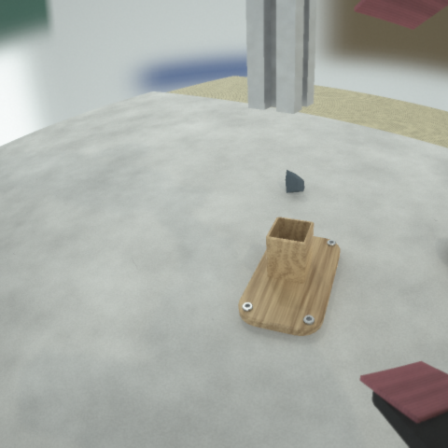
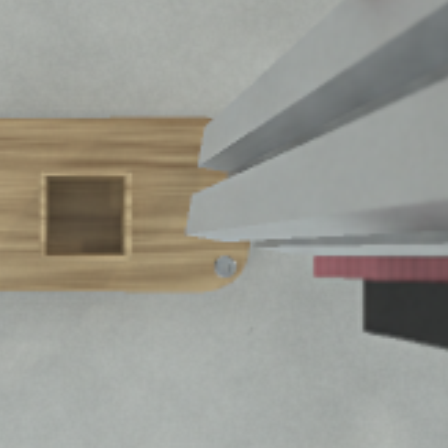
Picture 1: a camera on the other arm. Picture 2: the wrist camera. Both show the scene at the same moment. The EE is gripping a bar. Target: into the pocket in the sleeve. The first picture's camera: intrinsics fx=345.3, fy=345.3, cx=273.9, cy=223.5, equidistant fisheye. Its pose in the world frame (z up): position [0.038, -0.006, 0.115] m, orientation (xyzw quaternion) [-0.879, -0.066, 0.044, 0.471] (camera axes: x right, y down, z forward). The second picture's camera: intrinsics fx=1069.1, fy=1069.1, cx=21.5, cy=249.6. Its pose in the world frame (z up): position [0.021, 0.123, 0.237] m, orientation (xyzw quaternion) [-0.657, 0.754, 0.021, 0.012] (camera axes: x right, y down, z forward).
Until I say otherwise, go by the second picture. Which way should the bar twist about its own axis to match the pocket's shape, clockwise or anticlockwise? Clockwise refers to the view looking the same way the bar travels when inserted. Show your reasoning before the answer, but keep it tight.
Across its leading end, its midline runs from (238, 244) to (258, 136)
Matched to the pocket, that would run from (248, 245) to (248, 135)
So it's rolled about 10° clockwise
=> anticlockwise
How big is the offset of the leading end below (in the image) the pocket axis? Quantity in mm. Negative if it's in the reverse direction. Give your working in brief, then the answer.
Leading end at (248, 190), pocket at (85, 215)
Gap along the axis ≈ 60.7 mm
Pushed straight in, it lands at (196, 203)
Its miss has a component of 12.2 px toward the top of the picture
Scale that way ≈ 5.16 px/mm
Offset = 12.2 / 5.16 = 2.4 mm
=> -2.4
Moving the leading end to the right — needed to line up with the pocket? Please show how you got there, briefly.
Leading end at (248, 190), pocket at (85, 215)
Gap along the axis ≈ 60.7 mm
Pushed straight in, it lands at (196, 203)
Its miss has a component of 111.1 px to the right
Scale that way ≈ 5.18 px/mm
Offset = 111.1 / 5.18 = 21.4 mm
=> no
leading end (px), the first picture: (281, 105)
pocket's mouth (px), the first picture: (290, 229)
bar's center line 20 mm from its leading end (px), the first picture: (282, 41)
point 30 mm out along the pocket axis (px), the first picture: (291, 167)
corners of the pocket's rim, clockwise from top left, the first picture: (278, 217), (311, 222), (303, 242), (268, 236)
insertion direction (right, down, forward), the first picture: [0.02, 0.83, 0.55]
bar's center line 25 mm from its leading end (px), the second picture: (285, 178)
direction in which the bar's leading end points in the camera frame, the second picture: [0.05, 0.00, 1.00]
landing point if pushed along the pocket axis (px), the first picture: (282, 259)
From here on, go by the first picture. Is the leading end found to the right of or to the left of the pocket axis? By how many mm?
3.3 mm left
